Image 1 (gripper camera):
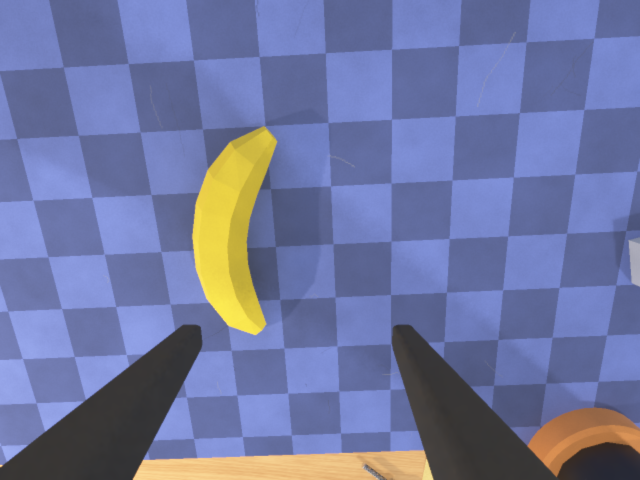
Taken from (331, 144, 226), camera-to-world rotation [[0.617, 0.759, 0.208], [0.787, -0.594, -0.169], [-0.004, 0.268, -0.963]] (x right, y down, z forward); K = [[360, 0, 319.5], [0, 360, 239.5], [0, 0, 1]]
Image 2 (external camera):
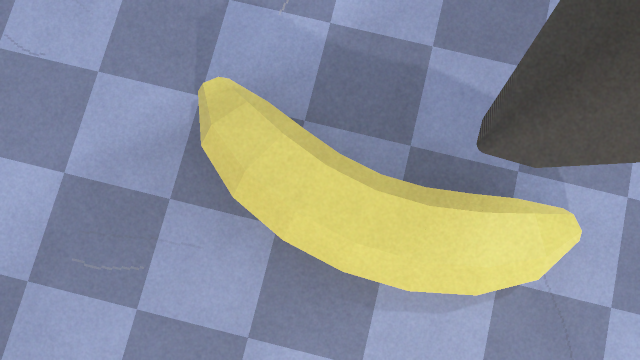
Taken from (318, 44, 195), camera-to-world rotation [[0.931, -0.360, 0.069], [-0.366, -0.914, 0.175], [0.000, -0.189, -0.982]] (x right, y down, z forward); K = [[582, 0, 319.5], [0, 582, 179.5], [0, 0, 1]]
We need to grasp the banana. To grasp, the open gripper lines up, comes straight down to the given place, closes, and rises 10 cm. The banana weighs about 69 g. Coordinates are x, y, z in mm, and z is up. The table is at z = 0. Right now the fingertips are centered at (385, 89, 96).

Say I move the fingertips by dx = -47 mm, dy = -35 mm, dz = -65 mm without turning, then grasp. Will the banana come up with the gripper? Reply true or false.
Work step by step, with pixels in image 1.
Open fingertips: (136, 251) and (272, 251)
Their height above the table: 31 mm
Way in: clear.
Between the pads: nothing. They close 2 mm short of it.
Answer: false
